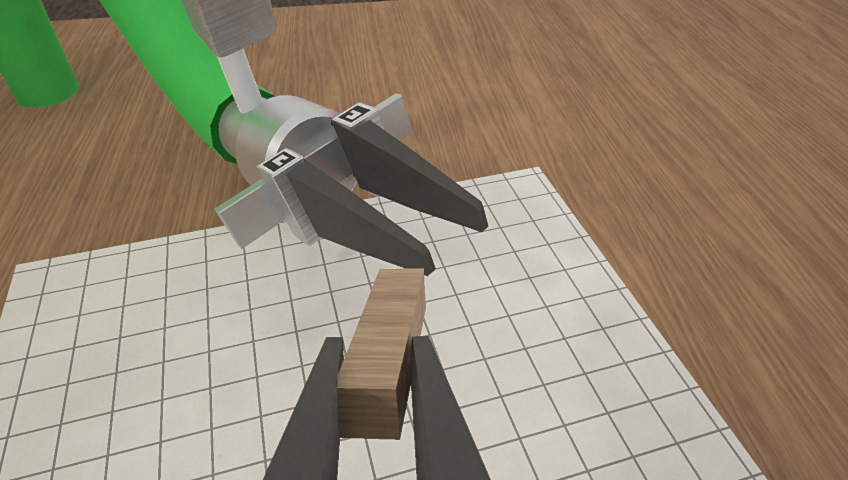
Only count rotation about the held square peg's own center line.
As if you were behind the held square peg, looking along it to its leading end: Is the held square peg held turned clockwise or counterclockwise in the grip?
counterclockwise

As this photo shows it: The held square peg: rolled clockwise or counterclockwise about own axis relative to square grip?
counterclockwise

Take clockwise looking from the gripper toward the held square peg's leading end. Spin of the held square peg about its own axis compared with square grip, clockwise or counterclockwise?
counterclockwise
